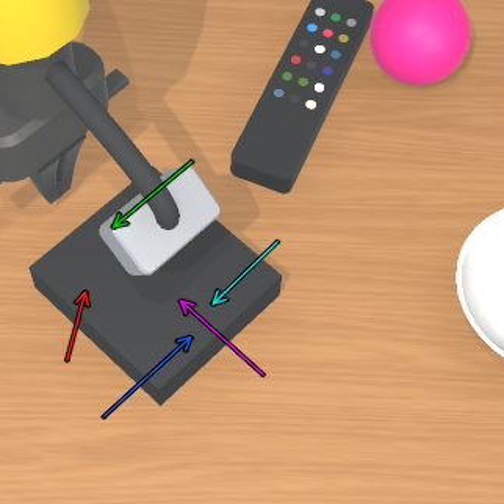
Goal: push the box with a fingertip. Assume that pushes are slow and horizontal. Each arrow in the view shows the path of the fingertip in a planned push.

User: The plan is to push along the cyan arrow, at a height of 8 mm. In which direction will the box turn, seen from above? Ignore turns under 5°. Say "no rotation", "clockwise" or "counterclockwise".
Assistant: clockwise
